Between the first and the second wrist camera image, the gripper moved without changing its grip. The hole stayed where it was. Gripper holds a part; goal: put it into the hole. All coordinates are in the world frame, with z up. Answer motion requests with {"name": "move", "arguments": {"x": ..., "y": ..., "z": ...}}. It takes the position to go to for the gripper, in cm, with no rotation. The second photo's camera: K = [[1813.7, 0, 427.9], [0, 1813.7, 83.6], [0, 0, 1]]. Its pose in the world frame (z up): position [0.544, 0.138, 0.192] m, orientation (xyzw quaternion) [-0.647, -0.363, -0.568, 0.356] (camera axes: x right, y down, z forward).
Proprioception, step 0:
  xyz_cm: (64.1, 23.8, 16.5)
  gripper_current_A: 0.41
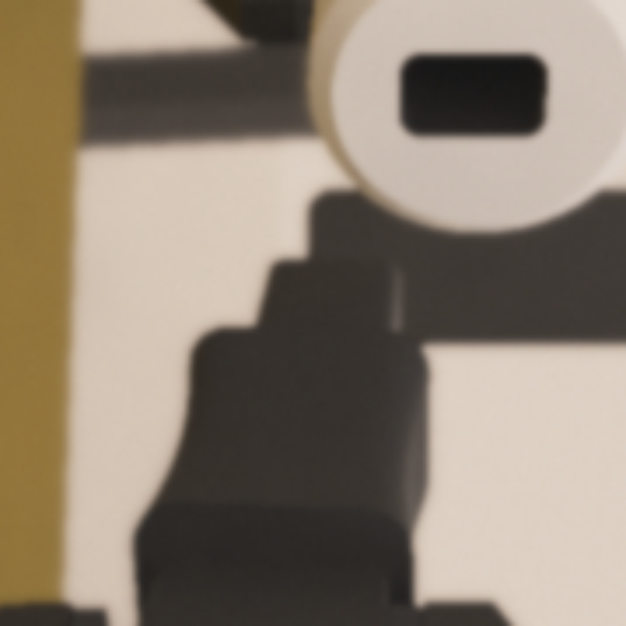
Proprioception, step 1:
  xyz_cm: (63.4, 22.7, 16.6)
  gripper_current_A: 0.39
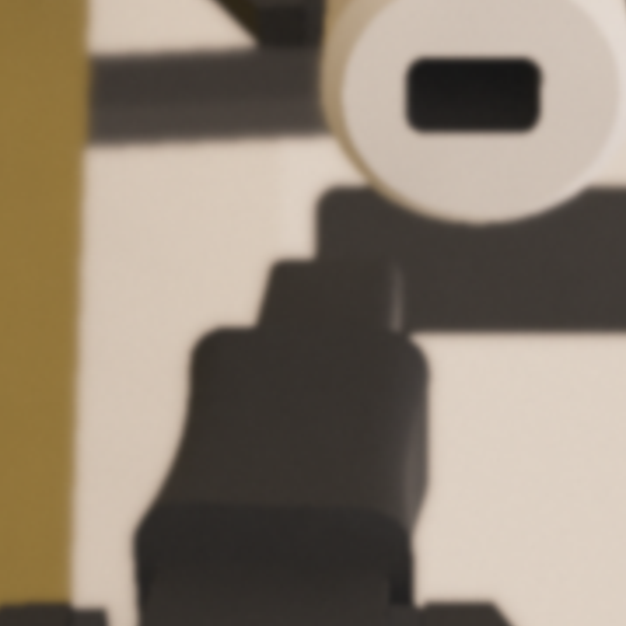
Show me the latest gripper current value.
0.39 A

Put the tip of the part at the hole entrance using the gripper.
{"name": "move", "arguments": {"x": 62.5, "y": 24.6, "z": 17.9}}
